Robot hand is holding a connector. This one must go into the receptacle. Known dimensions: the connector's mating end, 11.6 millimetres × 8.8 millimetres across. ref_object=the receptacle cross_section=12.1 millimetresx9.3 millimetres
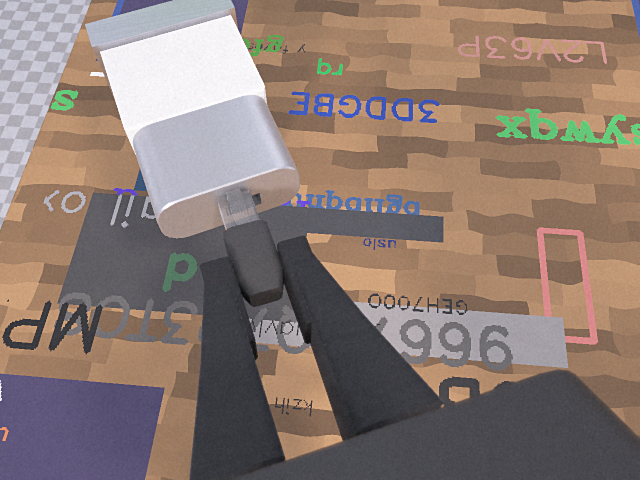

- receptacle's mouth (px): x=244, y=203
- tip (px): x=234, y=199
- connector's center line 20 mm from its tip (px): x=249, y=245
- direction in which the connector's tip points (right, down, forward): [-0.32, -0.82, 0.48]
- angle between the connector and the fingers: 0°
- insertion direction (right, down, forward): [-0.37, -0.80, 0.47]

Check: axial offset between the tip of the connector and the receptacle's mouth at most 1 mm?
yes
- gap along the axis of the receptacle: 0 mm
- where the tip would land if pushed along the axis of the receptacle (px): x=233, y=198
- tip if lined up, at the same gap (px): x=245, y=204
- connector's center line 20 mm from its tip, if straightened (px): x=252, y=245

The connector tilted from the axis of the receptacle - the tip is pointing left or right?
right

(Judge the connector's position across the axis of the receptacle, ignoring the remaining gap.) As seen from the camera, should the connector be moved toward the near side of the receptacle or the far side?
far

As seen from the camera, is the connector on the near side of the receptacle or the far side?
near
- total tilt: 3°
